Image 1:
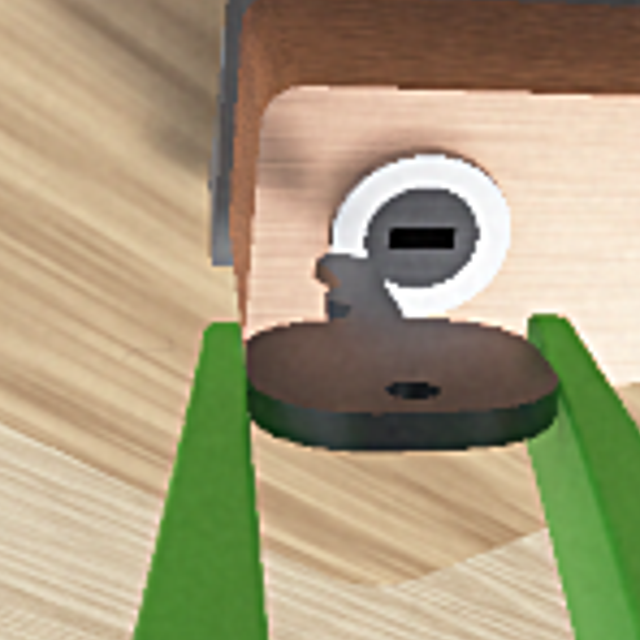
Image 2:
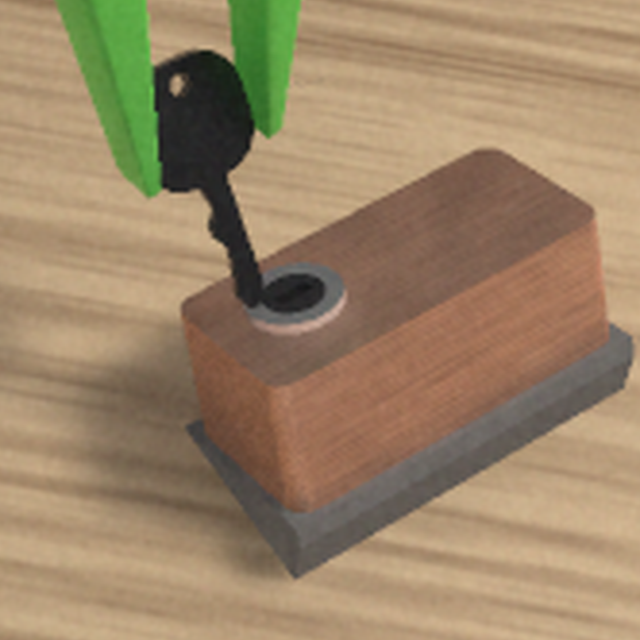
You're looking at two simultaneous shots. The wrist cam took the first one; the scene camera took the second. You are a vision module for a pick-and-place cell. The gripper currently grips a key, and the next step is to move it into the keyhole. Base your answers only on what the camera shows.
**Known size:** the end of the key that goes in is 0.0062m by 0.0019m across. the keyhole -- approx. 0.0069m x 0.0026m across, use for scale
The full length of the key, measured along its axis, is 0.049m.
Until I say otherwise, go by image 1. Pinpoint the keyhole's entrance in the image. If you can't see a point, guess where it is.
(421,238)
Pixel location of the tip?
(336,261)
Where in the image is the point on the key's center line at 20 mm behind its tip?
(364,316)
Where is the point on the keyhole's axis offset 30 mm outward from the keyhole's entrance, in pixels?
(480,406)
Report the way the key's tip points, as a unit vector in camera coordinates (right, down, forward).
[0.02, -0.16, 0.99]
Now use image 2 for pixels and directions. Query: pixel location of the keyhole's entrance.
(293,293)
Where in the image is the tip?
(253,306)
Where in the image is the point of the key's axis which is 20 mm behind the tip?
(219,207)
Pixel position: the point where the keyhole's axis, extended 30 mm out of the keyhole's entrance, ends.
(268,156)
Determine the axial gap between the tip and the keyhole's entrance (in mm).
2.7
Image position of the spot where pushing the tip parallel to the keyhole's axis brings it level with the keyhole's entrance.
(256,318)
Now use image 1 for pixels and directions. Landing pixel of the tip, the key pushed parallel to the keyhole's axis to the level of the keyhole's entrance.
(332,248)
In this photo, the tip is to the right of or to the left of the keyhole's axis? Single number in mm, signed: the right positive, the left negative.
-9.1
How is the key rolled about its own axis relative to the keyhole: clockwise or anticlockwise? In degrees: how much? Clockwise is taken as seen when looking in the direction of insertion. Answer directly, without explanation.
2 deg anticlockwise
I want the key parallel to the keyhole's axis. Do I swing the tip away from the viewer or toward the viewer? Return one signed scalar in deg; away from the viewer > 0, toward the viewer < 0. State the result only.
-15
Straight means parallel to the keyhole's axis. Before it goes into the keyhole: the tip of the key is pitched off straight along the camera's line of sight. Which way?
Away from the lens
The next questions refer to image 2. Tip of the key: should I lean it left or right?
Left.
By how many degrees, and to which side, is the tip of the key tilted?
8° to the right
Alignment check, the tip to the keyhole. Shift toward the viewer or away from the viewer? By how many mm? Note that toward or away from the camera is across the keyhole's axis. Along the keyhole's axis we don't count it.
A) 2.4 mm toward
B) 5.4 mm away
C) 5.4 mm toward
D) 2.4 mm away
B
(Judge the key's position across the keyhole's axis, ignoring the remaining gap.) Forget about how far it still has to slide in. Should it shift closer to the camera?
No
